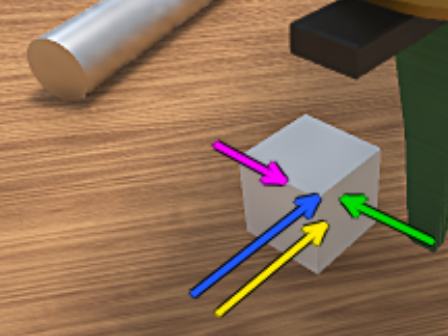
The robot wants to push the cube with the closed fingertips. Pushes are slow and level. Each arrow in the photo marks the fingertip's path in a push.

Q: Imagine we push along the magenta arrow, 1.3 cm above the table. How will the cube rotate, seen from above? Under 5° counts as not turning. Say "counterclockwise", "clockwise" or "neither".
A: neither
